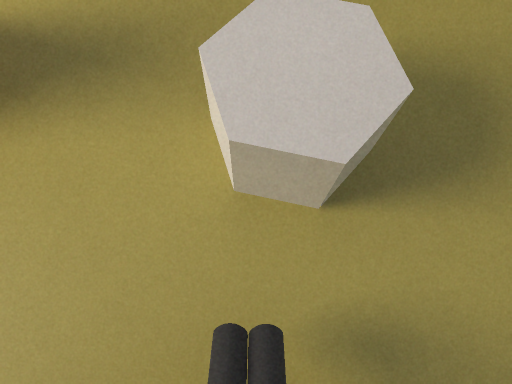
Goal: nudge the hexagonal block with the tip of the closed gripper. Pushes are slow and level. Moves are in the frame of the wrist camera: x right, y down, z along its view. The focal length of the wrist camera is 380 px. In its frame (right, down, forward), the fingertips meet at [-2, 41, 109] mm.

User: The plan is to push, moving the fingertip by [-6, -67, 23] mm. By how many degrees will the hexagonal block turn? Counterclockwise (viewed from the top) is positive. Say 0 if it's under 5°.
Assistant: -24
